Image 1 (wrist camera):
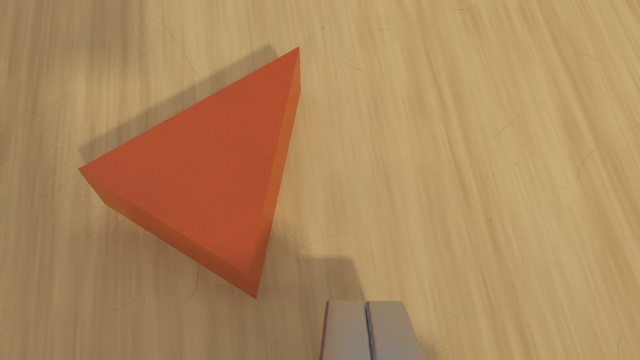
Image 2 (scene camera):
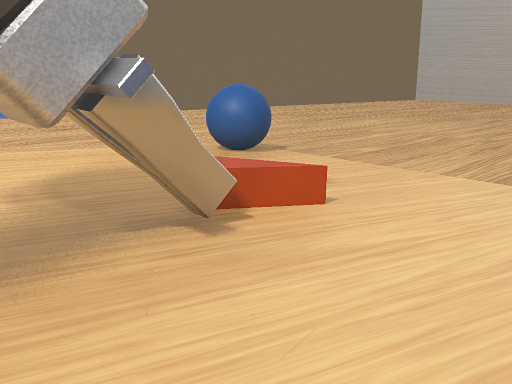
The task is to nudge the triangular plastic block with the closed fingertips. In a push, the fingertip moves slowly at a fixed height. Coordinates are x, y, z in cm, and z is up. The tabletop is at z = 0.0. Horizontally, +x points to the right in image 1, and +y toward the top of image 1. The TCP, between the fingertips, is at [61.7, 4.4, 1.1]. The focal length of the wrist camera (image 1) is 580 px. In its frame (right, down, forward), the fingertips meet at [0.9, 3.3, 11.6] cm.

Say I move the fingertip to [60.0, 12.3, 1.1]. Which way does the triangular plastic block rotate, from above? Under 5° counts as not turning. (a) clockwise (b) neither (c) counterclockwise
c
